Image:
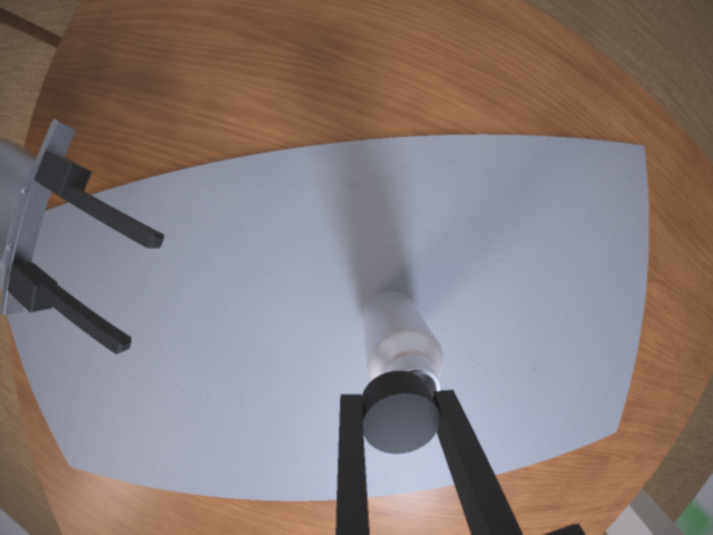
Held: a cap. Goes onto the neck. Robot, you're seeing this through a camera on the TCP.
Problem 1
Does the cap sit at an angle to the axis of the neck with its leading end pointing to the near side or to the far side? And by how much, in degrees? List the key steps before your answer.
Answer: If it were straight, the cap would be seen about 34° from end-on
It's seen about 34° from end-on
Its rear end leans 34 - 34 = 0°
Final answer: 0 deg
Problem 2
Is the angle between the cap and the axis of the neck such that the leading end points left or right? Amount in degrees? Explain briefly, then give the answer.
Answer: Leading end at (395, 400)
10 mm back along its center line: (399, 416)
If it were straight, that would be at (399, 416)
The difference has a component of 0.1 px left
At about 3.01 px/mm, that's 0.1 / 3.01 = 0.0 mm
Its rear end leans asin(0.0 / 10) = 0° that way
Final answer: 0 deg
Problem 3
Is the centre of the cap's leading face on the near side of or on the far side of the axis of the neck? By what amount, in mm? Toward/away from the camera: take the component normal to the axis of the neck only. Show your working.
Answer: Leading end at (395, 400), neck at (415, 391)
Gap along the axis ≈ 6.1 mm
Pushed straight on, it lands at (393, 391)
Its miss has a component of 6.1 px to the near side
Scale that way ≈ 2.17 px/mm
Offset = 6.1 / 2.17 = 2.8 mm
Final answer: Near side, 2.8 mm
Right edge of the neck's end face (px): (439, 383)
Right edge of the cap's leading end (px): (429, 390)
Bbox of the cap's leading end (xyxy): [360, 370, 429, 427]
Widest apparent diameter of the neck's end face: 51 px
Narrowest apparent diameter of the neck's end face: 41 px
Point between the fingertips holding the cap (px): (396, 403)
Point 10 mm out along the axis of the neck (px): (420, 405)
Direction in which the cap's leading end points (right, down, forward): [-0.02, -0.18, 0.98]
